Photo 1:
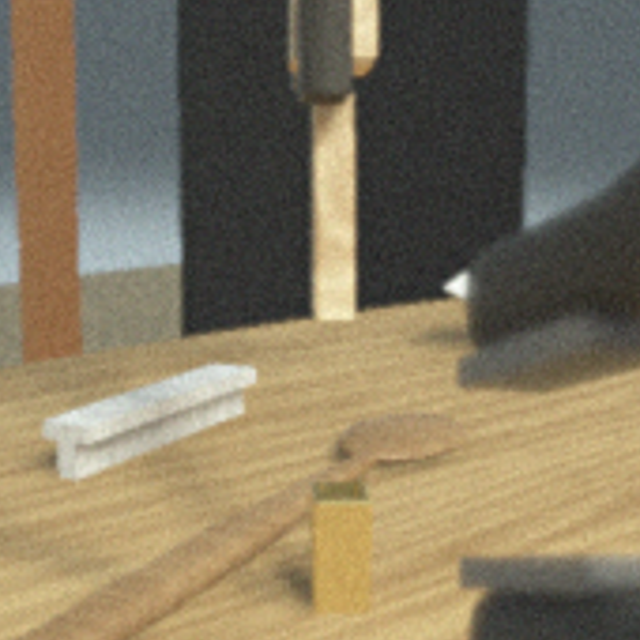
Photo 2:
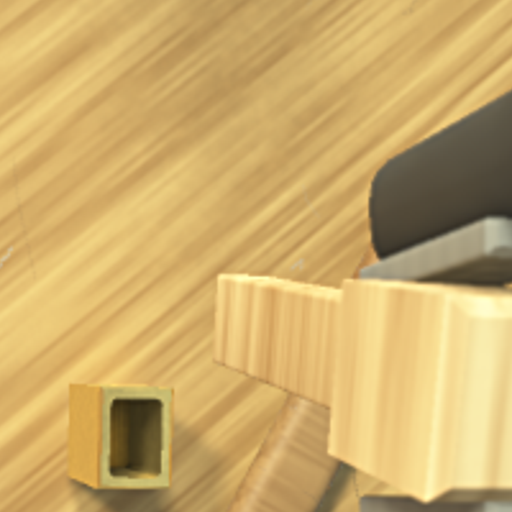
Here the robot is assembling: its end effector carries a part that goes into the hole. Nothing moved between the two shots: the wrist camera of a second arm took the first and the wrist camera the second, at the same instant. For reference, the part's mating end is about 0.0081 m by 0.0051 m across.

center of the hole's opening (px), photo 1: (341, 491)
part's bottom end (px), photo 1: (333, 318)
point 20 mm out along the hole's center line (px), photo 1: (342, 365)
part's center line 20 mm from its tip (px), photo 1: (332, 177)
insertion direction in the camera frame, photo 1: [0.00, 0.94, 0.34]
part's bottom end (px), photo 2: (241, 319)
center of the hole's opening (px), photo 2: (136, 438)
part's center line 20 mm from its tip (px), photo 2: (321, 342)
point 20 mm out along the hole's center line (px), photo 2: (184, 449)
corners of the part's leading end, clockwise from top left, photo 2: (218, 274), (270, 276), (264, 363), (212, 362)
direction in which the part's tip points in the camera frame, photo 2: [-0.26, -0.21, 0.94]
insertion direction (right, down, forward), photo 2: [-0.27, -0.09, 0.96]
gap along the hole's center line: 29 mm
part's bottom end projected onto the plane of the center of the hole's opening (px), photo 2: (159, 328)
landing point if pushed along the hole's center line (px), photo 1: (331, 515)

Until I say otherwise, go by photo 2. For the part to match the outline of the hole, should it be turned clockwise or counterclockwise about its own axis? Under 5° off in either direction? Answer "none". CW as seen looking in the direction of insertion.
none

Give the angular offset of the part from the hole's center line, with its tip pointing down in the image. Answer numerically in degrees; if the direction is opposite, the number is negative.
-7

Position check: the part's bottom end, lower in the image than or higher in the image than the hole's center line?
higher

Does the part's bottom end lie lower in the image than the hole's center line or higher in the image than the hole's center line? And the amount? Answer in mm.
higher, 13 mm

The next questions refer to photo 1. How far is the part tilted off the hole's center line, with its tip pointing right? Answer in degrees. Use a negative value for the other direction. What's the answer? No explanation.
0
